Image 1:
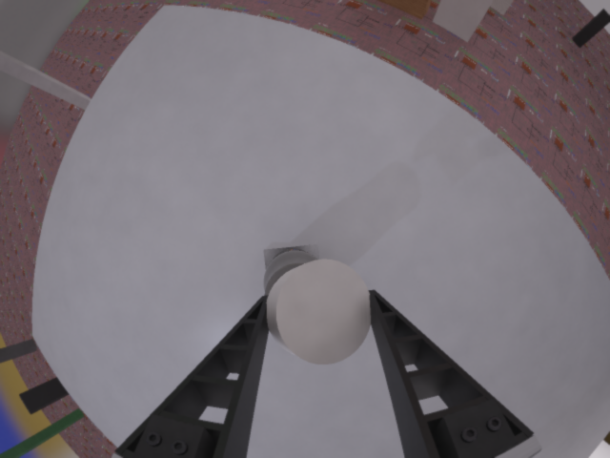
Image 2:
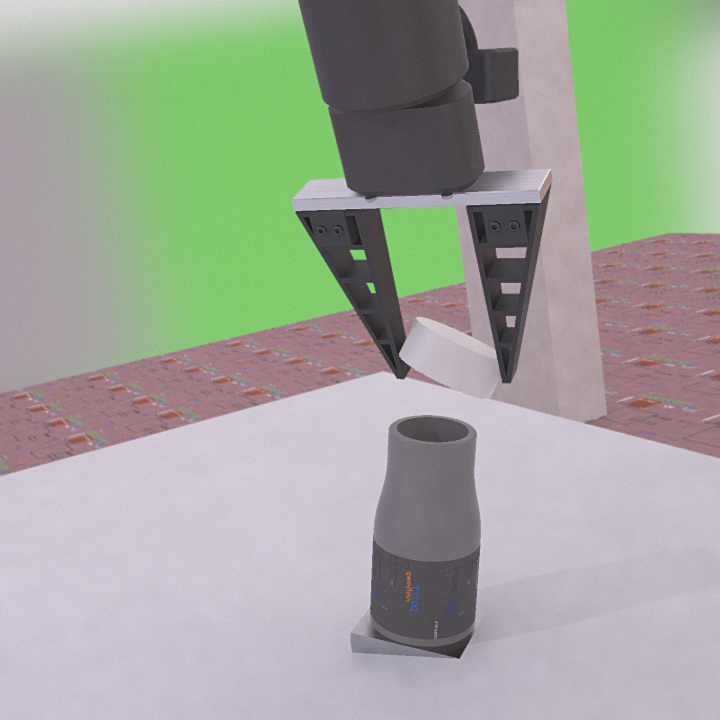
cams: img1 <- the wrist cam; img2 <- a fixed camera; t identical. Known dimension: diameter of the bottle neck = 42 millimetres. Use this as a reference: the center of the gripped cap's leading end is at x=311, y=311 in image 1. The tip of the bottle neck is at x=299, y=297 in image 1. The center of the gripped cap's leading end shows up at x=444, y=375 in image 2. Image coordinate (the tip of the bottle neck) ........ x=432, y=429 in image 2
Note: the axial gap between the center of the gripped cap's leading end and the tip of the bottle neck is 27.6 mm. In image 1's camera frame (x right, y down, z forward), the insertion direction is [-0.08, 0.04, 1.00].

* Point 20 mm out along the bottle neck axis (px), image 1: x=301, y=306
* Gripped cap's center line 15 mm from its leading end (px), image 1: x=324, y=311
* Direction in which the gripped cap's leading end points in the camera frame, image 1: [-0.37, 0.29, 0.88]
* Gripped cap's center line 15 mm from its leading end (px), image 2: x=458, y=346
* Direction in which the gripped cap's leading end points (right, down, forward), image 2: [-0.41, 0.89, 0.19]
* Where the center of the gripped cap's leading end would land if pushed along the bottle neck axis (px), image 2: x=441, y=431
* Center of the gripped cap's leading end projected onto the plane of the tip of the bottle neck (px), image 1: x=306, y=298
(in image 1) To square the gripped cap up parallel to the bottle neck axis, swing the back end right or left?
Left
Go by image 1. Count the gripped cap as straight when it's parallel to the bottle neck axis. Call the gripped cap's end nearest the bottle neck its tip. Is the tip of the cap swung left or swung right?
It's swung left.
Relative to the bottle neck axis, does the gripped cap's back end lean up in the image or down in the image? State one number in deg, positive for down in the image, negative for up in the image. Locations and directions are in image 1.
-15
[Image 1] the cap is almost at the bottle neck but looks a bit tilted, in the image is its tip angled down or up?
its tip is angled down.
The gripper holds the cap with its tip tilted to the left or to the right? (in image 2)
The tip is tilted to the left.
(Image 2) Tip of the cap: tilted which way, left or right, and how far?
22° to the left
